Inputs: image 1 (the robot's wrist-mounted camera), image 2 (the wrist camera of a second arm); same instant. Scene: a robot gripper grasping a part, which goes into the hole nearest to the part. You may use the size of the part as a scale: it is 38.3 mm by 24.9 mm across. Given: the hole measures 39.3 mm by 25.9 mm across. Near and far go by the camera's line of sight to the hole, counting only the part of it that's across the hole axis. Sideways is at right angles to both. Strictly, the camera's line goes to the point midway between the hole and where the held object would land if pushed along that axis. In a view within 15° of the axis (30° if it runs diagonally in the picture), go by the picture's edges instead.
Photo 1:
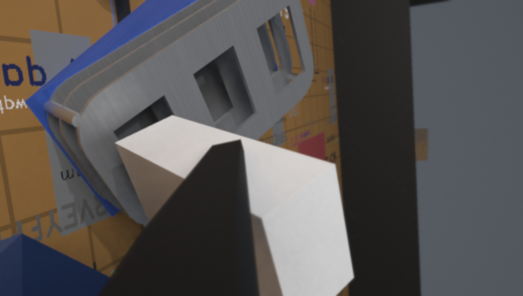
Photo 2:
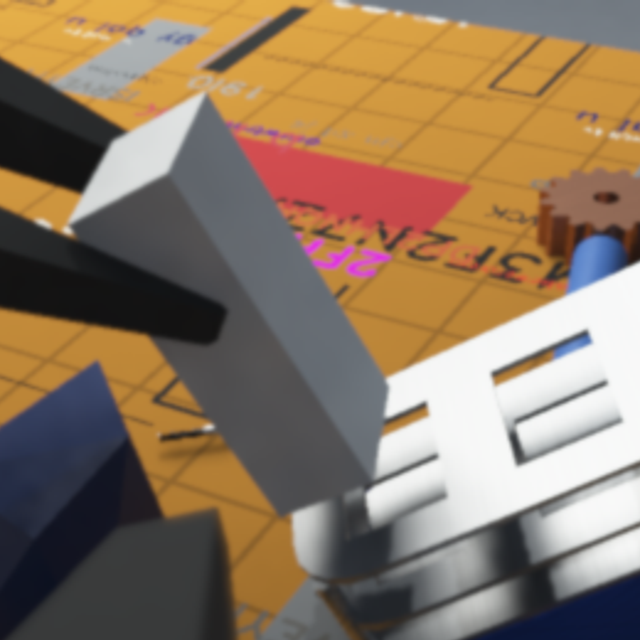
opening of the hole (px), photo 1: x=160, y=149
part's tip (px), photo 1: x=161, y=170
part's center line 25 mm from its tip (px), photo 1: x=193, y=188
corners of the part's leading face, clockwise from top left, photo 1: x=114, y=142, x=172, y=115, x=199, y=194, x=150, y=225
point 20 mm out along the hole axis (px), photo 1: x=188, y=162
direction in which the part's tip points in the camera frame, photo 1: [-0.65, -0.21, 0.73]
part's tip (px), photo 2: x=336, y=450
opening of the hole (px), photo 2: x=388, y=467
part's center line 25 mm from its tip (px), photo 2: x=282, y=370
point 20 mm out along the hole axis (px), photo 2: x=352, y=408
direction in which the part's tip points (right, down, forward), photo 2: [0.51, 0.68, 0.52]
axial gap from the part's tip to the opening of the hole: 11.3 mm
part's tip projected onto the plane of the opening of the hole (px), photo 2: x=357, y=483
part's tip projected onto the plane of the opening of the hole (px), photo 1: x=146, y=163

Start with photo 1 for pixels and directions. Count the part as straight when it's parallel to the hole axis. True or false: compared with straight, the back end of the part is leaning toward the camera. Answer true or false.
true

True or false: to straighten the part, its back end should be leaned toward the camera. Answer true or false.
false

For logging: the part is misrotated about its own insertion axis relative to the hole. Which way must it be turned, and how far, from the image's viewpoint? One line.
counterclockwise 10.1 degrees

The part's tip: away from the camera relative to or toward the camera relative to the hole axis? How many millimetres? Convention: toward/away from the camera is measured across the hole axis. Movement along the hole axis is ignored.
3.2 mm toward

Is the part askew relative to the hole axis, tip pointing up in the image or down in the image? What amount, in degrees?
0.0°

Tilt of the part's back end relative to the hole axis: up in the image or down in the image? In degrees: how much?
0.0°

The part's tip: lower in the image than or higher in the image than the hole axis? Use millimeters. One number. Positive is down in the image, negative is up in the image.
7.7

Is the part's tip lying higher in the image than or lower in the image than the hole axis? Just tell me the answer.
lower
